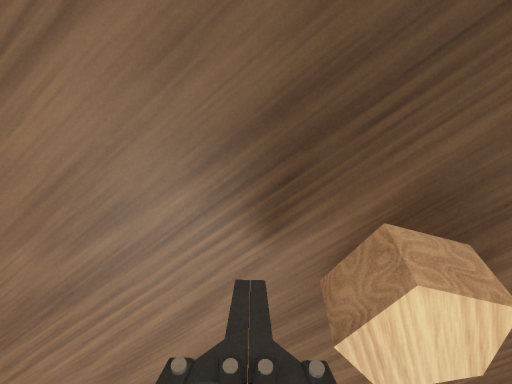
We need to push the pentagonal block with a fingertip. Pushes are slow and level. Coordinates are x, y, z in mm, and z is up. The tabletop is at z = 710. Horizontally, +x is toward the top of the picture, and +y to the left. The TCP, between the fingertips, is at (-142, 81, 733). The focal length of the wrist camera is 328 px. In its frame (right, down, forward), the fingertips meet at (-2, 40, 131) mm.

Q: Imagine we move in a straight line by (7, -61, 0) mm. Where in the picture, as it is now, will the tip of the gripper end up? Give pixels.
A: (408, 278)

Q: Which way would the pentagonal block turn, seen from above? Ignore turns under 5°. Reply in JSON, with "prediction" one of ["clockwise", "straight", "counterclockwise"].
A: {"prediction": "clockwise"}

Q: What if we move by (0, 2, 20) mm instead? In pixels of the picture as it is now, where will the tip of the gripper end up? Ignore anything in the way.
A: (242, 336)
